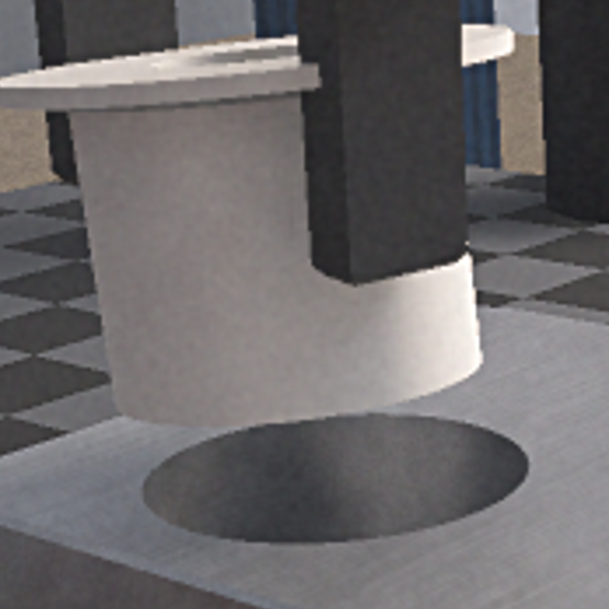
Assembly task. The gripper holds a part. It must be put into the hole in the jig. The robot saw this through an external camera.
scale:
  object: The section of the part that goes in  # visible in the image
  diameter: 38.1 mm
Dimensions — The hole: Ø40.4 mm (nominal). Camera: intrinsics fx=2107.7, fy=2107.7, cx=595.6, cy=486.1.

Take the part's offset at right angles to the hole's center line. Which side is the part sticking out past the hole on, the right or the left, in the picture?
left
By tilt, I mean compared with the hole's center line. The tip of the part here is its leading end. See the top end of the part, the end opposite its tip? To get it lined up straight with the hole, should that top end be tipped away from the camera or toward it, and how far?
Toward the camera, 4.5 degrees.
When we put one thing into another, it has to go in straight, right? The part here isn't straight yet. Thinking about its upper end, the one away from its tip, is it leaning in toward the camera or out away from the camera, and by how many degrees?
Out away from the camera, 4.5 degrees.
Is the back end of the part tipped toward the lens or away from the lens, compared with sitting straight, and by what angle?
Away from the lens, 4.5°
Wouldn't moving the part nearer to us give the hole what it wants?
Yes
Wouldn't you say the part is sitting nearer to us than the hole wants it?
No
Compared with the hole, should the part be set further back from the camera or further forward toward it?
Further forward
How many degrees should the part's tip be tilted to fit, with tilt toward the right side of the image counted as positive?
-2.9°
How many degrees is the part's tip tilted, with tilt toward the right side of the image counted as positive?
2.9°
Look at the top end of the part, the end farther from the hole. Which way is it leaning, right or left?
Left
